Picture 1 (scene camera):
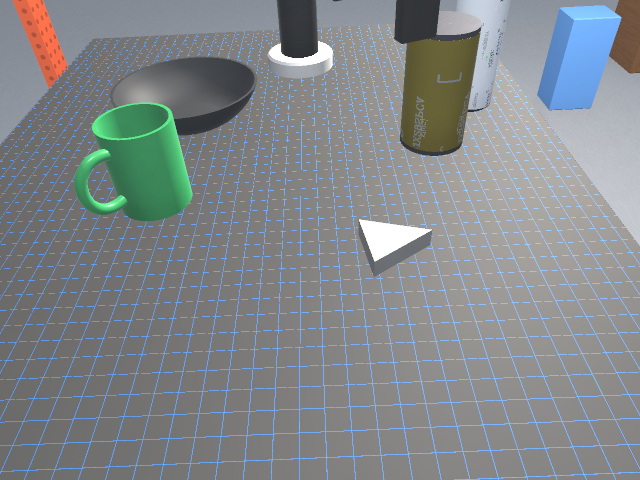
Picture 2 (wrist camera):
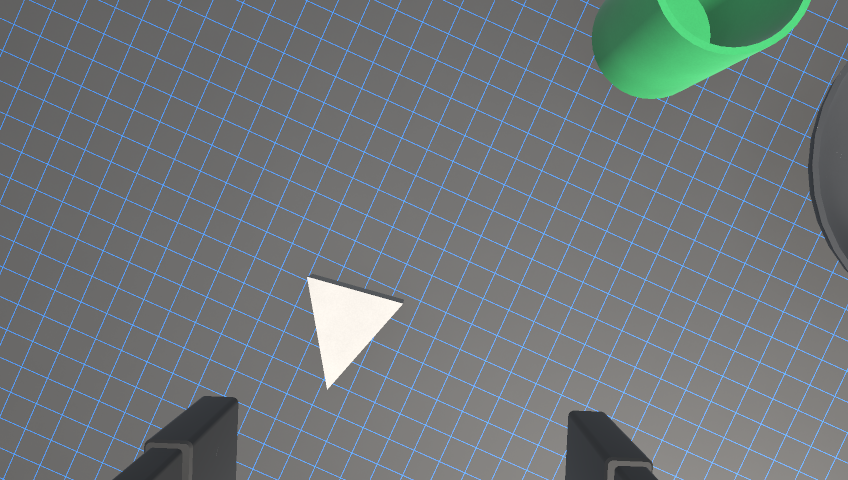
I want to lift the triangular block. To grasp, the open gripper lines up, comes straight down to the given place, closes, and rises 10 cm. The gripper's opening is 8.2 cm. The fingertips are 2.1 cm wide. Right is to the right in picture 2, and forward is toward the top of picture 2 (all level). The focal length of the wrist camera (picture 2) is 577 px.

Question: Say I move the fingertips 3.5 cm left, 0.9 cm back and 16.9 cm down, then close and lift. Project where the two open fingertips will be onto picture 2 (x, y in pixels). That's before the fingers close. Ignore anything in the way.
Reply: (271, 341) and (422, 347)

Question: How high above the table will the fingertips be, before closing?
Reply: 0.6 cm

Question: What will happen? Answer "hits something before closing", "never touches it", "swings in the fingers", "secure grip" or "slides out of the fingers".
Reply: secure grip
